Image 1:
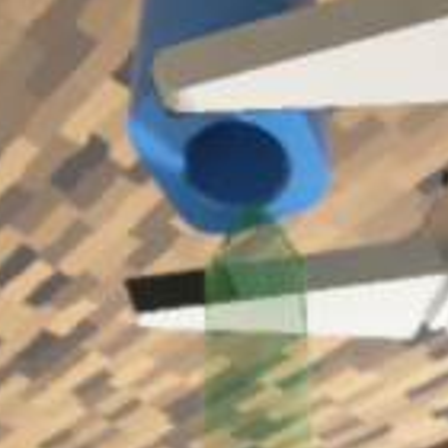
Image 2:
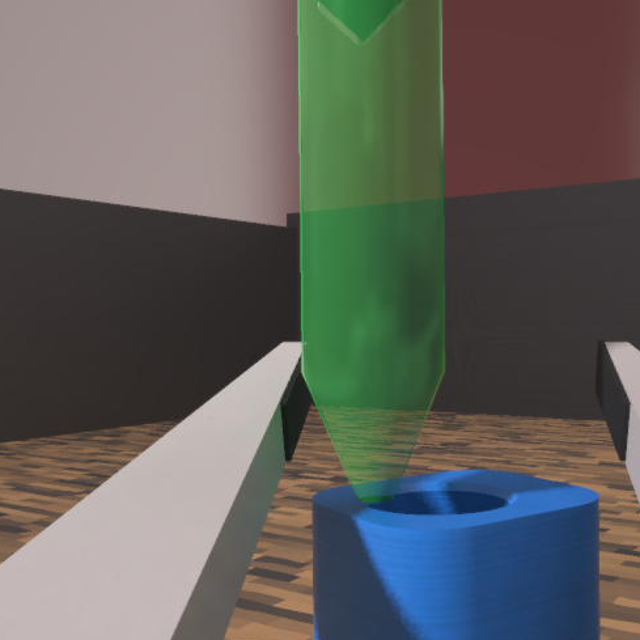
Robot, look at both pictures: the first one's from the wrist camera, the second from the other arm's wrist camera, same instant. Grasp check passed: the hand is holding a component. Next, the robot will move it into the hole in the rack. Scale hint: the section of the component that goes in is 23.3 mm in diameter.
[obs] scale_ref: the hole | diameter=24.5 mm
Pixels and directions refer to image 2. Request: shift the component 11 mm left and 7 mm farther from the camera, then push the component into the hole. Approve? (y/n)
No. That move goes the wrong way. Move the component 11 mm right and 7 mm farther from the camera. Then slide it straight in.

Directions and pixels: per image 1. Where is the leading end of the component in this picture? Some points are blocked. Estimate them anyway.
[256, 210]

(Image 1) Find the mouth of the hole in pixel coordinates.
[235, 168]

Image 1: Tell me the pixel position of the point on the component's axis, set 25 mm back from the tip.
[256, 287]

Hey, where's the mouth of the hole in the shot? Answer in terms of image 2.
[438, 497]

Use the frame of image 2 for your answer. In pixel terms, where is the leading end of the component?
[375, 499]

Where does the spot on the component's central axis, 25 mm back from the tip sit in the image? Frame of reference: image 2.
[373, 346]

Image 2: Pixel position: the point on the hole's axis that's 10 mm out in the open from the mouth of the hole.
[438, 439]

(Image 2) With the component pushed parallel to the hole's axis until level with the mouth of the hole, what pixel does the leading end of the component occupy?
[375, 507]

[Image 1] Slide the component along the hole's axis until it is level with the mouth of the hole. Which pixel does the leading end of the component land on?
[256, 206]
